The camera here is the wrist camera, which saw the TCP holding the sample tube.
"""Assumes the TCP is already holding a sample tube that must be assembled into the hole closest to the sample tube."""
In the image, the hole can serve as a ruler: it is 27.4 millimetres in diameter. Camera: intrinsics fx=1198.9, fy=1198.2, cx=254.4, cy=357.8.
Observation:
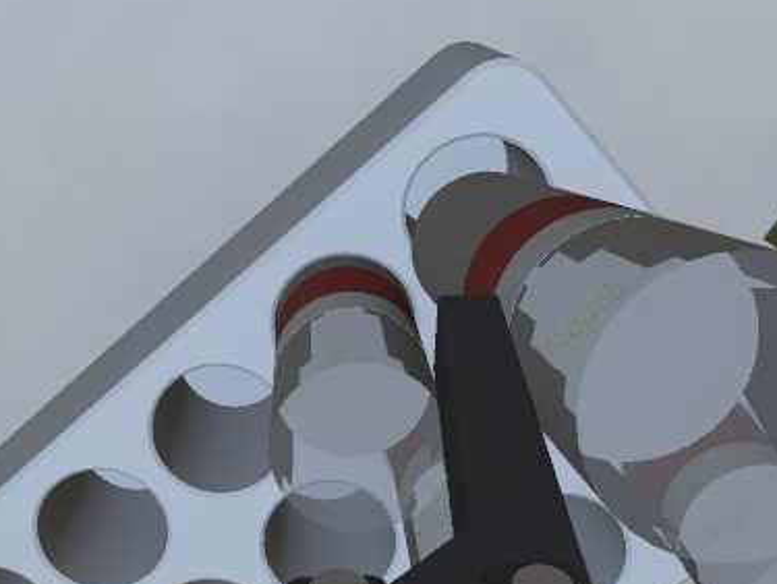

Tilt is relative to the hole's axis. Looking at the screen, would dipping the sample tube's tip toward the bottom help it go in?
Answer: No
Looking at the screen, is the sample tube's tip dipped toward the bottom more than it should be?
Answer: Yes
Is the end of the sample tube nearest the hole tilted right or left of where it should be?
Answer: left
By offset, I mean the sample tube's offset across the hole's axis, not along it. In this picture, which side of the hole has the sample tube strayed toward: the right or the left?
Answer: It has strayed toward the left.
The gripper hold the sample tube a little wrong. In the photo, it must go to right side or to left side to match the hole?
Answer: Right side
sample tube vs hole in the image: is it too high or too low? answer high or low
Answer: low
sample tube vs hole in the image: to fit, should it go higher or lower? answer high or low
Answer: high
